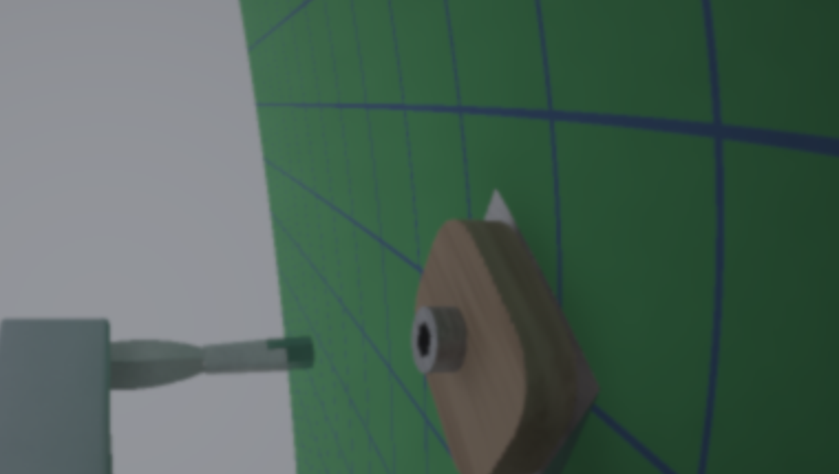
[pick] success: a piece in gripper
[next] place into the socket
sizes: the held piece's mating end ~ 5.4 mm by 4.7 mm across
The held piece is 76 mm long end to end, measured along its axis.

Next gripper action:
Tilt the piece's tail end 4 degrees up in the image and 5 degrees towards the camera, pivoting on its tip. Twist it 19 degrees clockwise, as seen from its tail end. Move the piece 2 mm up in the image and 1 mm away from the camera. Then push it straight in.

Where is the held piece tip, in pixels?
[311, 352]

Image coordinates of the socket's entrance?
[423, 339]

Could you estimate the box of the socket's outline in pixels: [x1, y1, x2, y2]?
[417, 323, 430, 356]

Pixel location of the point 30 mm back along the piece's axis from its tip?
[133, 364]

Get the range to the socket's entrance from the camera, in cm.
14.1 cm

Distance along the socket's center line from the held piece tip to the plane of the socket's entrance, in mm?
21 mm

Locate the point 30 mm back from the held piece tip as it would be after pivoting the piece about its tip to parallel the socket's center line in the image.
[132, 353]
